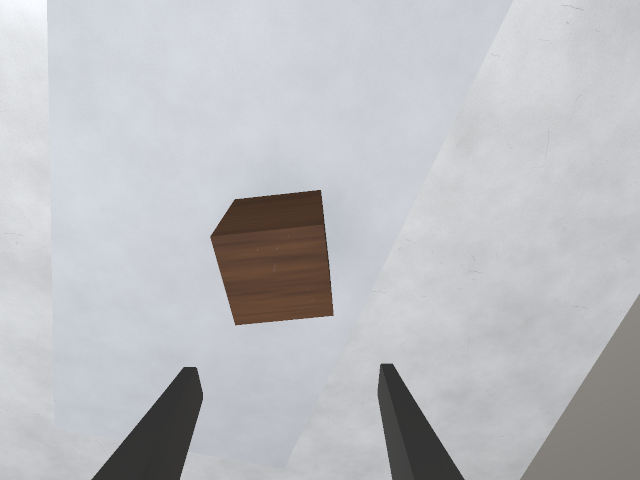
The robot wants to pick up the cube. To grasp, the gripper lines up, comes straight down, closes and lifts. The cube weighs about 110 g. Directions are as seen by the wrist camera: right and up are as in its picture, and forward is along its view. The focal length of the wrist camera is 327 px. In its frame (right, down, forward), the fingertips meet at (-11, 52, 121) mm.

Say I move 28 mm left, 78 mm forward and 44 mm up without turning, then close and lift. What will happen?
A finger hits the cube on the way in.
